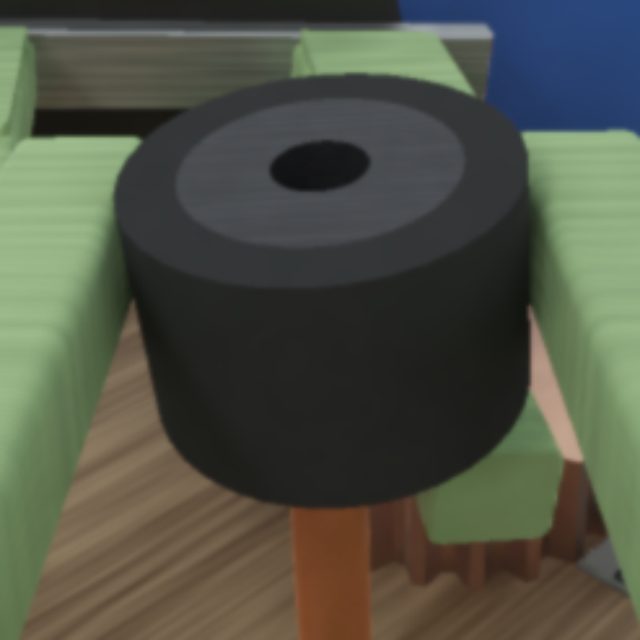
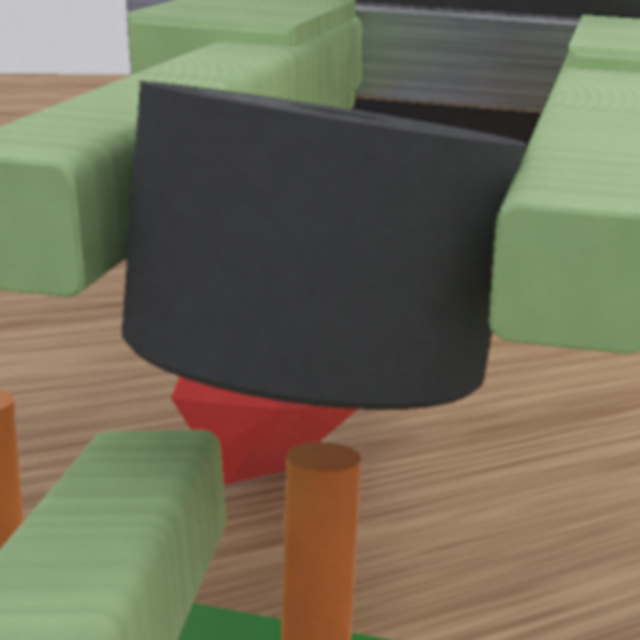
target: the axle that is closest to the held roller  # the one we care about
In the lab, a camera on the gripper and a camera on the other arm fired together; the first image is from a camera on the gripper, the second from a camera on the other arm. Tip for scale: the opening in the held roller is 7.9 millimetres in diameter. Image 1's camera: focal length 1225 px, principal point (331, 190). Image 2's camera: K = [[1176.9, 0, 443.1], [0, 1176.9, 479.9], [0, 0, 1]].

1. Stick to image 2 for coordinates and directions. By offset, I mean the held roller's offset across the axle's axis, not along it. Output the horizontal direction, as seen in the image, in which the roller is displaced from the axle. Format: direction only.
left
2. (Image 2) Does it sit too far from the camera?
No.
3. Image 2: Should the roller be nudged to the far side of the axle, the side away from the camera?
Yes
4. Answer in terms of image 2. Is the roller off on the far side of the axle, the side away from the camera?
No
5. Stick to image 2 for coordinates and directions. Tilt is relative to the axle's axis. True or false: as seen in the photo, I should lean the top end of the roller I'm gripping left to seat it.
True
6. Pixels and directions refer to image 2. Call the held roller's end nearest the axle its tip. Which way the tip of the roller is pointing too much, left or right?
It points too much to the left.
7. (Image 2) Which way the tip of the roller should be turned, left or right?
It should be turned to the right.
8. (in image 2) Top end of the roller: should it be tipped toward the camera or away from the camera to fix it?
toward
